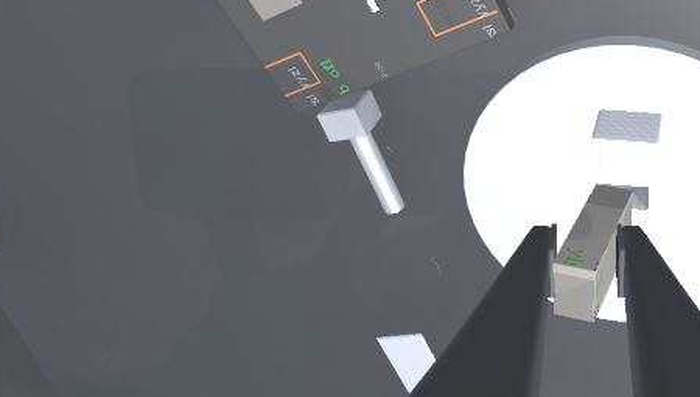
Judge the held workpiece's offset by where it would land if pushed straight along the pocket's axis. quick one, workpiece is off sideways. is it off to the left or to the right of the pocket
to the left
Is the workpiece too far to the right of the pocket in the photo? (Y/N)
N
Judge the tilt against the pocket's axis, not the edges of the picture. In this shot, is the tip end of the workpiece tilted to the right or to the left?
It's tilted to the right.
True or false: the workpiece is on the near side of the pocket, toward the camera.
False
